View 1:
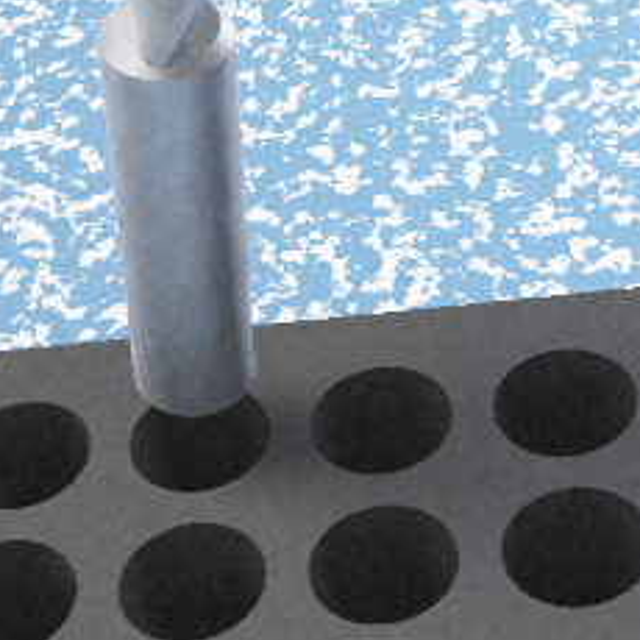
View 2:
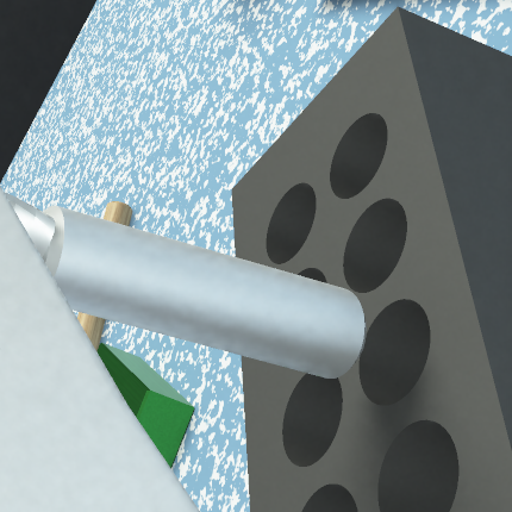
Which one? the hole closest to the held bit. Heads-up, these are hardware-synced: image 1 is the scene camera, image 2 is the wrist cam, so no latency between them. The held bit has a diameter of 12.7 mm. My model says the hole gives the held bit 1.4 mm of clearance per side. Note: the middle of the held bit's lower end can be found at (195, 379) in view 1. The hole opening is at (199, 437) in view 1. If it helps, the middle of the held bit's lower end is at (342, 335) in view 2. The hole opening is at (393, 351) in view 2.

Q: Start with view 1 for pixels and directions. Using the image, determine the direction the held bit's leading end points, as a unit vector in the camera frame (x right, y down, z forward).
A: [-0.01, 0.67, 0.75]
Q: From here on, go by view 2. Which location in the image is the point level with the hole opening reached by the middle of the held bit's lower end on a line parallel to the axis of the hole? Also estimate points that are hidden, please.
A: (396, 356)
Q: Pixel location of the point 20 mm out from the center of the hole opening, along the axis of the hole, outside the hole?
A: (268, 301)
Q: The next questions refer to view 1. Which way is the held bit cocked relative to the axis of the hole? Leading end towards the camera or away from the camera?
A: away
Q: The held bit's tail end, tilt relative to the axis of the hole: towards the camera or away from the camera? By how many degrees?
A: towards, 2°
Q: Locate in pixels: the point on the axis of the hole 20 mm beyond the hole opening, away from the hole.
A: (162, 308)
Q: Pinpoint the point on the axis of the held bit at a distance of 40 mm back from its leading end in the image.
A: (170, 86)
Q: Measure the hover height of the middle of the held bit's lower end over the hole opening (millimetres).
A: 8.6 mm
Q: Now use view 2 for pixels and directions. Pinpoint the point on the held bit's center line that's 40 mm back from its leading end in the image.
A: (84, 263)
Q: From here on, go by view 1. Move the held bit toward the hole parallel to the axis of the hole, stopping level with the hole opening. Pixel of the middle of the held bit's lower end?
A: (210, 433)
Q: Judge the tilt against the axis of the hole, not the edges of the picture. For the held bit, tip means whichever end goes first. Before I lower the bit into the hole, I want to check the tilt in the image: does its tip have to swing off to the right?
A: Yes
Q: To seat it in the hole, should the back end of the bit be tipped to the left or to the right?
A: left
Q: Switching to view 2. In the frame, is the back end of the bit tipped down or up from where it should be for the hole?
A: down
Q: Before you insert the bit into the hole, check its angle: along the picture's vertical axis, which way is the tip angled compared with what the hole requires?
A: Up
